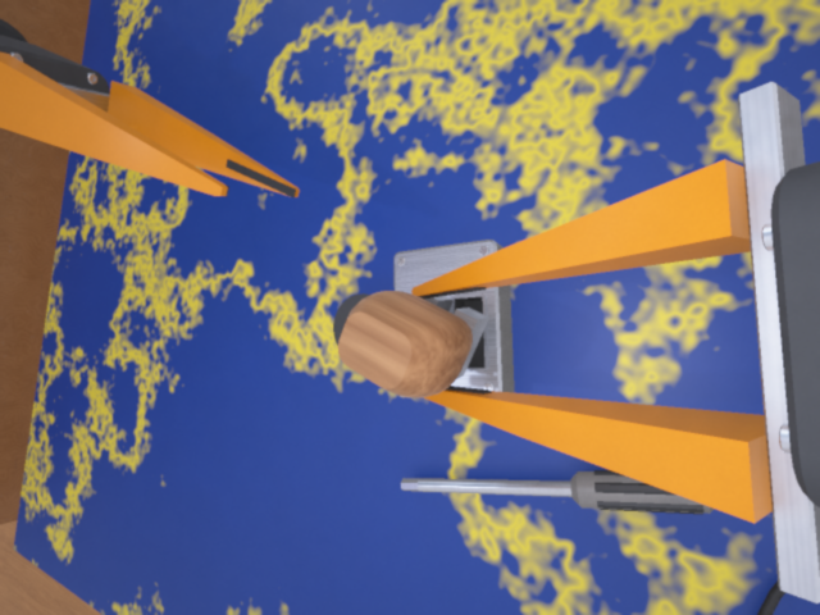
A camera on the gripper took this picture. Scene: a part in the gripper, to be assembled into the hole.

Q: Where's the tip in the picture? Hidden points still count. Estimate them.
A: (449, 332)

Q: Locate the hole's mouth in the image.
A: (450, 333)

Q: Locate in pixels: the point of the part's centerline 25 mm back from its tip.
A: (425, 337)

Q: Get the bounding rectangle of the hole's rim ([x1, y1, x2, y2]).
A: [418, 297, 484, 368]

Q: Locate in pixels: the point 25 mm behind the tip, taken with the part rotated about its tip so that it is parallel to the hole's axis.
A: (425, 330)

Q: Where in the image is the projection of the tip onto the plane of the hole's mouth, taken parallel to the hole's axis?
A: (456, 333)

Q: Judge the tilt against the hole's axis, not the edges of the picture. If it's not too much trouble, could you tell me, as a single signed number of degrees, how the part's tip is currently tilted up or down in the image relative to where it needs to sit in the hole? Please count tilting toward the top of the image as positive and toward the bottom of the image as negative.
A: +7°

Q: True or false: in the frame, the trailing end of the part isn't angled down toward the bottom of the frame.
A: False

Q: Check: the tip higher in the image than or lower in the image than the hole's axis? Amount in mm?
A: 0 mm

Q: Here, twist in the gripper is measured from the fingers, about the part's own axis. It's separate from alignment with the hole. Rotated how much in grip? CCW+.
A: -29°

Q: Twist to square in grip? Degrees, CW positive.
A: -29°

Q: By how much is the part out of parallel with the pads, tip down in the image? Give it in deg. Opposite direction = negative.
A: -4

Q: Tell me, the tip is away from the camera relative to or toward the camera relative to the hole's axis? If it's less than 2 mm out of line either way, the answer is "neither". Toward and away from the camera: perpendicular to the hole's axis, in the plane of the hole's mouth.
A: toward

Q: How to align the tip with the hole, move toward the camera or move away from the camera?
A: away

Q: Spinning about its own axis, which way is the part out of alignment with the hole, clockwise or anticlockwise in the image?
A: It's out clockwise.

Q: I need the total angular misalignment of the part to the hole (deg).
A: 7
